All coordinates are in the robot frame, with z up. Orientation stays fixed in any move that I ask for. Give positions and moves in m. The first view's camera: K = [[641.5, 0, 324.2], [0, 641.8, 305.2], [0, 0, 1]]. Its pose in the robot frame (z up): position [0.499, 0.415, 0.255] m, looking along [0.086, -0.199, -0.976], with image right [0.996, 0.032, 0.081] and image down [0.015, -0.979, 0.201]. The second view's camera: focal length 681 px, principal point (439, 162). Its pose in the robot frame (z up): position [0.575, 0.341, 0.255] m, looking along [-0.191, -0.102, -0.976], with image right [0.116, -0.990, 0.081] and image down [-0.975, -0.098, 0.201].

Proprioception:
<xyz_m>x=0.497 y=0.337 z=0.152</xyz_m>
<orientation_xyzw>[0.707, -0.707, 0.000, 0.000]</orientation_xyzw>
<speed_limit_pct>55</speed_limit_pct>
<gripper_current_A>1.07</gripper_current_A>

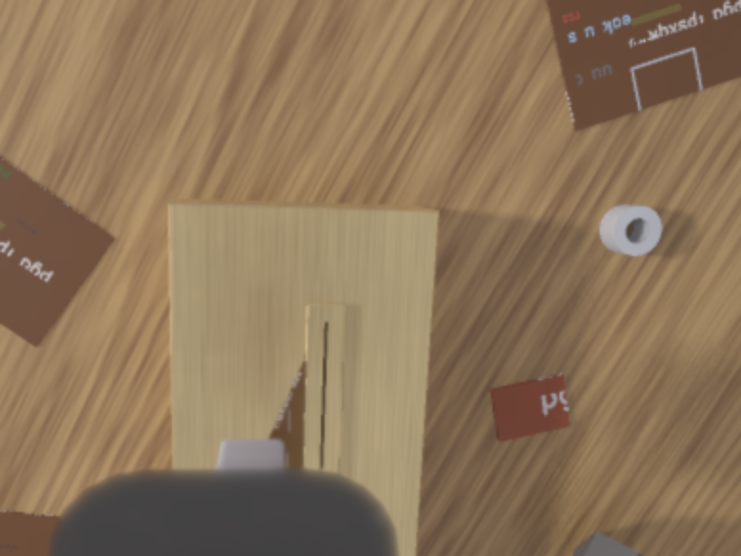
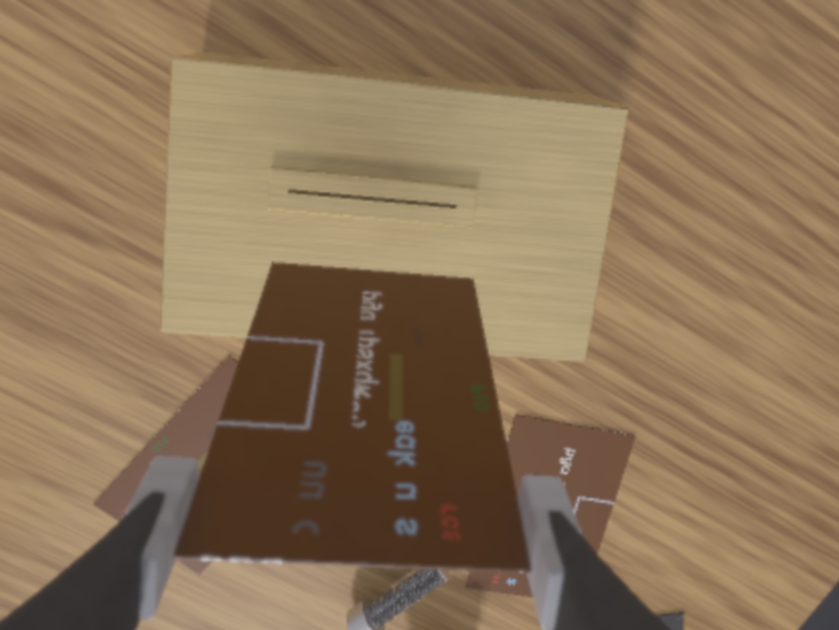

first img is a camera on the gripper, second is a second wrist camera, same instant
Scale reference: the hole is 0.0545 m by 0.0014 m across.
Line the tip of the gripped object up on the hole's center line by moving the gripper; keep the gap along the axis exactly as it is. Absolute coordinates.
x=0.506 y=0.339 z=0.152
